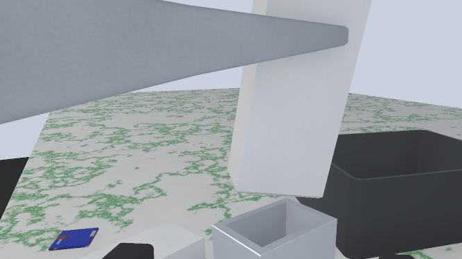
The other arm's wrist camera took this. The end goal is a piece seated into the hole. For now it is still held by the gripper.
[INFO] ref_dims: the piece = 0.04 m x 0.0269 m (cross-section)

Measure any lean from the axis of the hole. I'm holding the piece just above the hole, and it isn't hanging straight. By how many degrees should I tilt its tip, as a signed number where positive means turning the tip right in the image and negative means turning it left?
11°
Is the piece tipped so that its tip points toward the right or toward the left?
Its tip points toward the left.
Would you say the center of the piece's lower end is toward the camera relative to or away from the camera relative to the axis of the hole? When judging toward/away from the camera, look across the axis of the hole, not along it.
away
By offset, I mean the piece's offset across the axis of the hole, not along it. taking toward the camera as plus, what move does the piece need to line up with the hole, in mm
+2.5 mm
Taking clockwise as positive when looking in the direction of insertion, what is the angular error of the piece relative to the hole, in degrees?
27°
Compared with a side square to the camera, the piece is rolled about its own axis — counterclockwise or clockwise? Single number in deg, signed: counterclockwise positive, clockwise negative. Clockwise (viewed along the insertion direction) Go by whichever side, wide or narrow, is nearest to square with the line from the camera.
19
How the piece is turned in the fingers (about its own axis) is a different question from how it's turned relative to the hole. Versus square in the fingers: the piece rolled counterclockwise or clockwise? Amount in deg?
clockwise, 12°
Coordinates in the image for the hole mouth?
(275, 221)
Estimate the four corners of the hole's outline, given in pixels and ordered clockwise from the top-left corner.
(224, 225), (286, 201), (324, 218), (261, 247)
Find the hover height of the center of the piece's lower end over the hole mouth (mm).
18.0 mm
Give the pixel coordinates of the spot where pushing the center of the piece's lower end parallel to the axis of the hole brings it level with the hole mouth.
(273, 219)
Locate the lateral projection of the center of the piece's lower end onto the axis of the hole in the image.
(275, 186)
